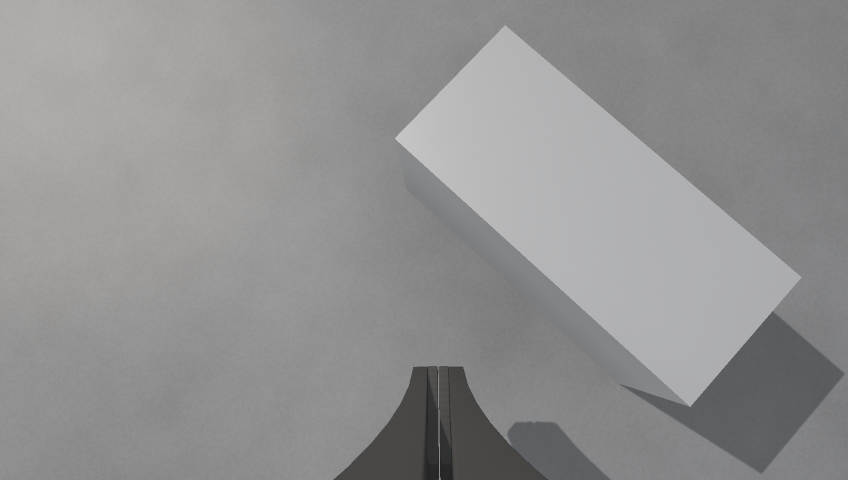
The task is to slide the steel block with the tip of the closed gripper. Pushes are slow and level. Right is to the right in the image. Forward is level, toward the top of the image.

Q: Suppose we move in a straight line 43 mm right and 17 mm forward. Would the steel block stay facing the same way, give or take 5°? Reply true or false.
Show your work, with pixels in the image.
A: The push goes from (438, 373) to (635, 294).
In the image, it goes mostly right.
The center of mass is at (567, 225). Projected to the push's height, it's at (577, 217).
The push's line passes below the center of mass.
Pushing right, below the center of mass, turns it counterclockwise.
Answer: false
